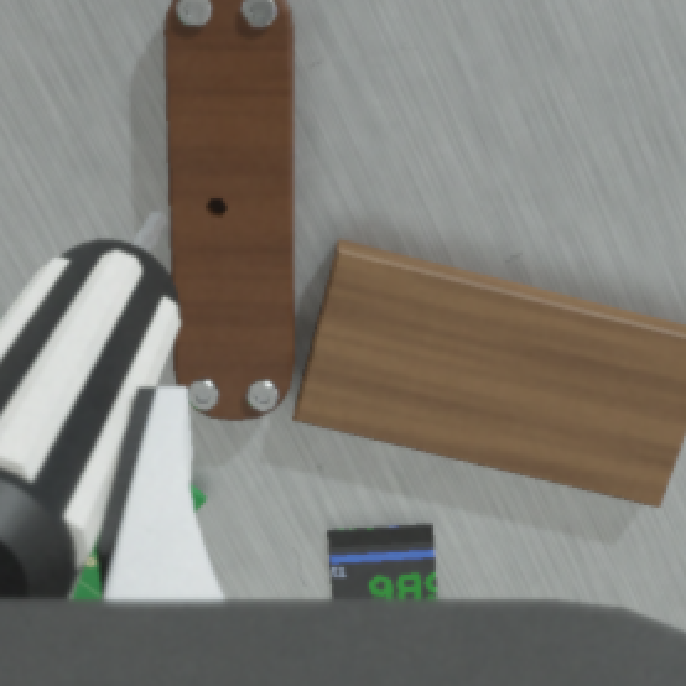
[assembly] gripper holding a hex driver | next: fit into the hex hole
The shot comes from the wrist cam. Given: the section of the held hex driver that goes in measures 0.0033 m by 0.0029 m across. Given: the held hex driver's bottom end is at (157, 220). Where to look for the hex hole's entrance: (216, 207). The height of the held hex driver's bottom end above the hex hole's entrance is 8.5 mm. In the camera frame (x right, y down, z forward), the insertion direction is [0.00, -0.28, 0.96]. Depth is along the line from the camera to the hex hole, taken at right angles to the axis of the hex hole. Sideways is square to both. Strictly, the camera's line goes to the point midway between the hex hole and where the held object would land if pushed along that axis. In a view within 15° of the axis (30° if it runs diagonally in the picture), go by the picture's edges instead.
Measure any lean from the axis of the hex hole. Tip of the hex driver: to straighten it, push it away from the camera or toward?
Away
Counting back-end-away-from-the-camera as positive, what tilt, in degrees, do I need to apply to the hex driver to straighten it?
-2 degrees
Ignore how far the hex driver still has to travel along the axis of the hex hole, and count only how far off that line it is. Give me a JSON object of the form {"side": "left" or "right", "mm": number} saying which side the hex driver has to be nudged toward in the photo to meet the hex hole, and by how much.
{"side": "right", "mm": 7.6}
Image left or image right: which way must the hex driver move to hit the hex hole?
Image right
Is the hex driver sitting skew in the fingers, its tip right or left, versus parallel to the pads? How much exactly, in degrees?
right, 1°
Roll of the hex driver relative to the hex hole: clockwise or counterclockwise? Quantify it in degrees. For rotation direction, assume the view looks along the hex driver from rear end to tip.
Can't tell exactly from this view: probably between 24° clockwise and 7° counterclockwise. A closer look or another angle would help.
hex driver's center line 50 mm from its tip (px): (94, 334)
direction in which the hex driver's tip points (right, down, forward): [0.01, -0.32, 0.95]
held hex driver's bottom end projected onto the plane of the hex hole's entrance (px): (164, 207)
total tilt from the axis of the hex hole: 2°
